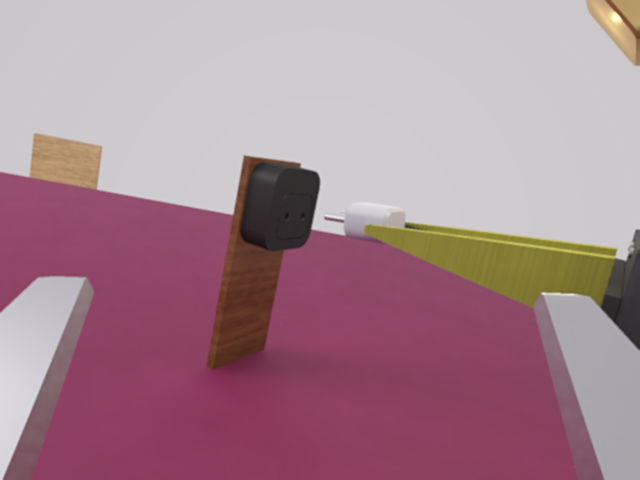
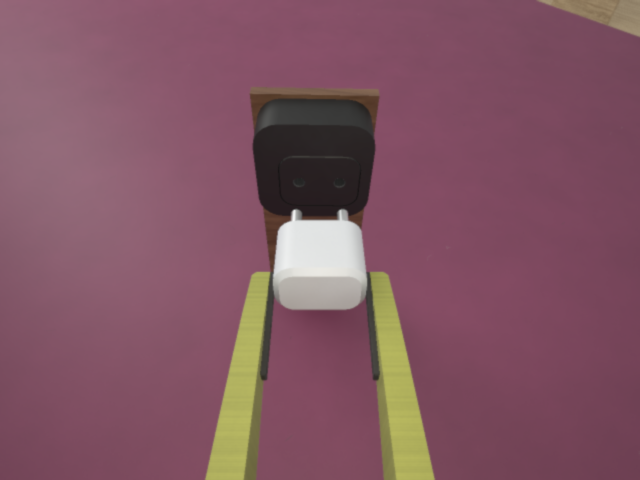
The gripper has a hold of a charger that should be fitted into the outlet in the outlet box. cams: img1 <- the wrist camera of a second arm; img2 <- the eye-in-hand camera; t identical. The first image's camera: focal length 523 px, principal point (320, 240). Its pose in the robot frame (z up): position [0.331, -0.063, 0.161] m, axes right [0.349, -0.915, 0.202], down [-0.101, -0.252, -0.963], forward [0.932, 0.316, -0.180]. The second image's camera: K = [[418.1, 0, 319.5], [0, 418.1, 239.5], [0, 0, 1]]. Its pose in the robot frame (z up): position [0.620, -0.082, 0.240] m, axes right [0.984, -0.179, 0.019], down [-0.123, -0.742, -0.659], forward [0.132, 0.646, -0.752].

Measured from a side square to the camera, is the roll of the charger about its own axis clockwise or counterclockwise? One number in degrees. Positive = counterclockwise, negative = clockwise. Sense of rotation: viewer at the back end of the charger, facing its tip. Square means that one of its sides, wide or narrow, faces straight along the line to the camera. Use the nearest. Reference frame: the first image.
6.5
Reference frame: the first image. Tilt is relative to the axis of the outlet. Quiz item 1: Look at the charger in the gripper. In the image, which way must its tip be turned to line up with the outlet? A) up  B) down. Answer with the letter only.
A
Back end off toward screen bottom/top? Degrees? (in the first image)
Toward screen top, 5.8°
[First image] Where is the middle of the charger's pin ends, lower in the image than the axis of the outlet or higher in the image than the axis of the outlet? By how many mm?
7.3 mm higher
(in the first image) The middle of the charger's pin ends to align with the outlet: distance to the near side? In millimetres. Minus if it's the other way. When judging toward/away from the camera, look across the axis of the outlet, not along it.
-1.2
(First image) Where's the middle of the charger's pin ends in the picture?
(332, 215)
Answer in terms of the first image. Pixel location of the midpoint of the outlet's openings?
(295, 216)
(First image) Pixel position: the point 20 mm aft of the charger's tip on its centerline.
(361, 220)
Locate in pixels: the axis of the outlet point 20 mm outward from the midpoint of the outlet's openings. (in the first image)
(320, 224)
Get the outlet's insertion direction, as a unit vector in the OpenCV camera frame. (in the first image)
[-0.84, -0.27, 0.48]
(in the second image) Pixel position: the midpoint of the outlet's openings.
(319, 182)
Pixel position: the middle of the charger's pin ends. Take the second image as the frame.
(319, 212)
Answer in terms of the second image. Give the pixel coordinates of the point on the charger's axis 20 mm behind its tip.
(319, 246)
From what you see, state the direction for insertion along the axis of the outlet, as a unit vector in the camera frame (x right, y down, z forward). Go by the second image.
[0.00, -0.75, 0.66]
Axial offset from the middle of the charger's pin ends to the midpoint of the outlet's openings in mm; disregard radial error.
27.5 mm
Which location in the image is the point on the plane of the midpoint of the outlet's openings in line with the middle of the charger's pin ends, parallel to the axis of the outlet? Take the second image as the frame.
(319, 170)
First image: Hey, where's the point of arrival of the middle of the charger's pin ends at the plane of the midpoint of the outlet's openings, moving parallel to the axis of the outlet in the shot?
(297, 205)
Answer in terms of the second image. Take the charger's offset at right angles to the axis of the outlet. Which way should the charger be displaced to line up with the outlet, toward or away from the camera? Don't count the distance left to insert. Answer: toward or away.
away
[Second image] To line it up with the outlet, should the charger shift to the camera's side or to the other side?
the other side
